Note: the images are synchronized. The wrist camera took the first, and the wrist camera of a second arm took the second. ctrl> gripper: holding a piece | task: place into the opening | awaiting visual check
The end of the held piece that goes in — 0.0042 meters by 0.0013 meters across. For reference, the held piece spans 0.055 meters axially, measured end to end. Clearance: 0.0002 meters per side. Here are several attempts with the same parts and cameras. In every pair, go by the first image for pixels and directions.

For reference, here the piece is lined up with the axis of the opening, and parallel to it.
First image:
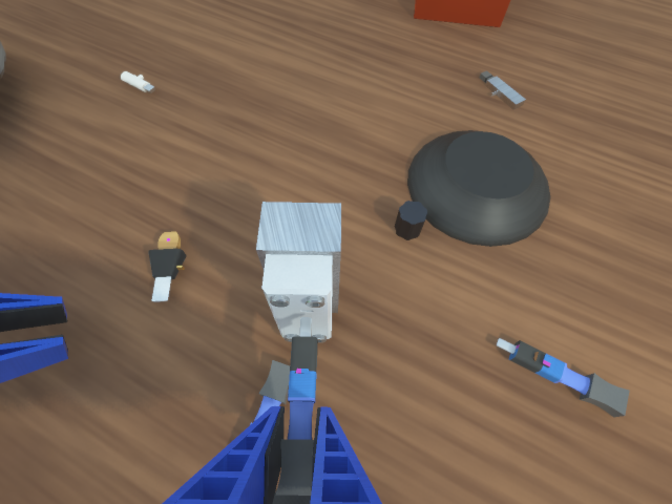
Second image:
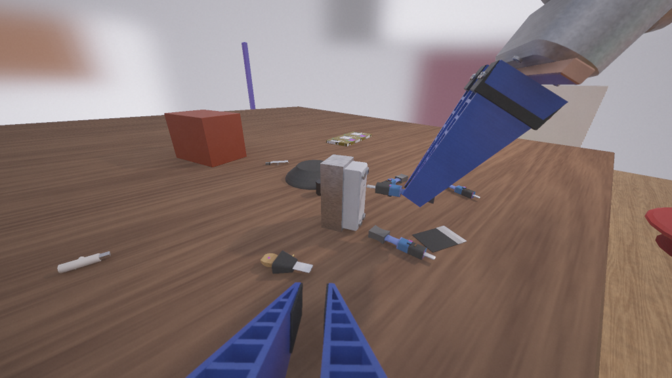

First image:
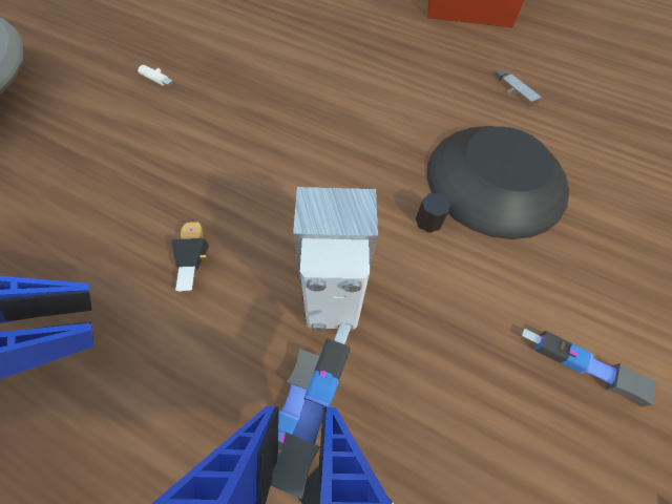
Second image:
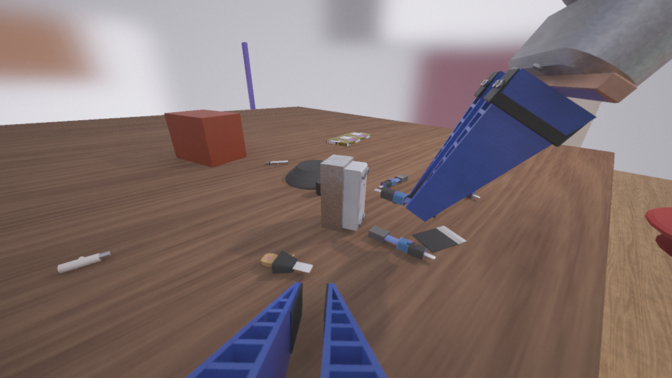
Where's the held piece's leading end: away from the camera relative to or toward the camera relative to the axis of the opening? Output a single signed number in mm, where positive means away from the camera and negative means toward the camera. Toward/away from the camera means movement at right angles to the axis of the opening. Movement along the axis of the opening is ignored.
3.3
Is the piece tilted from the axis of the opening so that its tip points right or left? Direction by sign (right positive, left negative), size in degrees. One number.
19.5
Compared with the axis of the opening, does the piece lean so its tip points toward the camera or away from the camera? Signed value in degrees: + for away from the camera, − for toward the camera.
0.1
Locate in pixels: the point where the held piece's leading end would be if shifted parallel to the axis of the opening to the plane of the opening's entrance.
[346, 300]
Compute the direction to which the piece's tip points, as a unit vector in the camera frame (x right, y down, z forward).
[0.35, -0.82, 0.45]

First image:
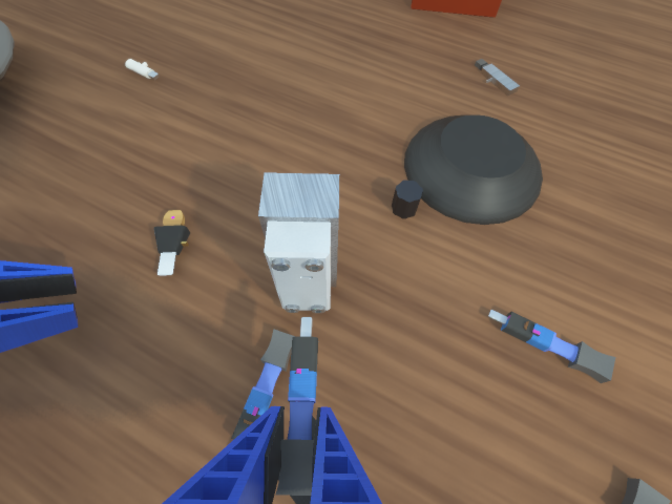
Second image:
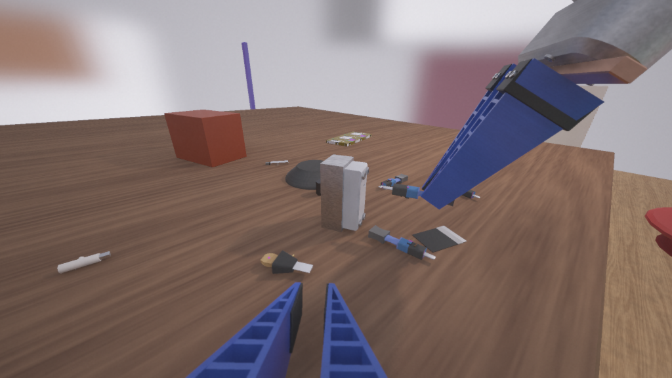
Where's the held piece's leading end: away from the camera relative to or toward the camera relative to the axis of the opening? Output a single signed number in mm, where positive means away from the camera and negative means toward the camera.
-0.8
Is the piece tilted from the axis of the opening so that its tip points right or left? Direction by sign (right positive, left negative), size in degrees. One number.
0.2
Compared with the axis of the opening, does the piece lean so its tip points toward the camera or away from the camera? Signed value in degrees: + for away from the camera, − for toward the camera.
-0.4
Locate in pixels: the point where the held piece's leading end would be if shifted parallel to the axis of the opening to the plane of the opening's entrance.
[309, 276]
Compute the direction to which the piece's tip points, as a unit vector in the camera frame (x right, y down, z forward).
[0.02, -0.88, 0.47]

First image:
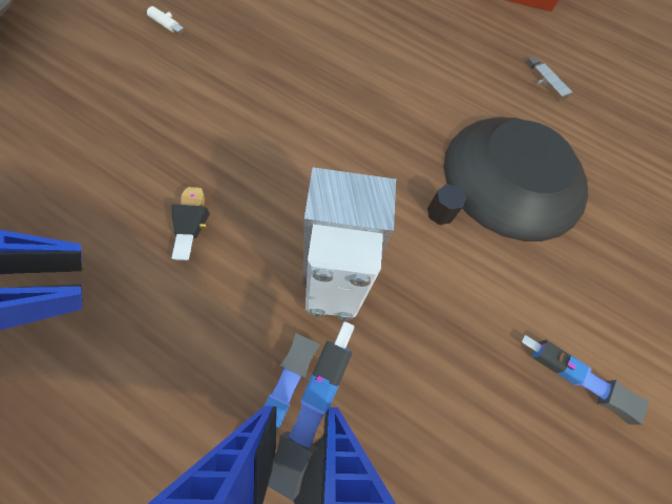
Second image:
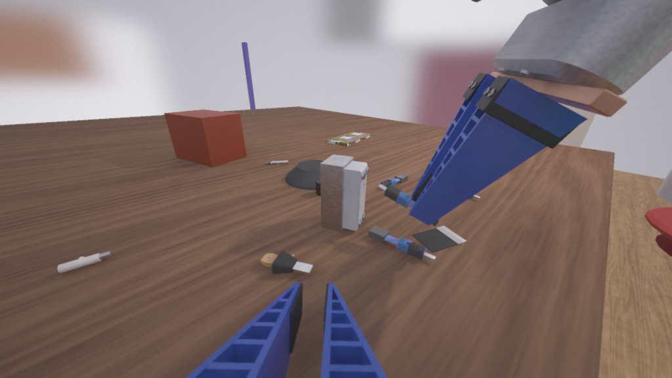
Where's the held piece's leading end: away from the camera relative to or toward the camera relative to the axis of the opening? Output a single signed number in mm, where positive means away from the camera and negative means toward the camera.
-1.1
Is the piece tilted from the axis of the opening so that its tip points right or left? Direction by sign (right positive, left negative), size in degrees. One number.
17.8
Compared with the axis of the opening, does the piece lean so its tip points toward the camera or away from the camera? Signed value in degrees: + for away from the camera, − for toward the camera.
-13.3
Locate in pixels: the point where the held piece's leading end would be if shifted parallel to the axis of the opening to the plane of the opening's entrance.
[352, 288]
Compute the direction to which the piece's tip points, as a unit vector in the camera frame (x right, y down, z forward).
[0.40, -0.90, 0.17]
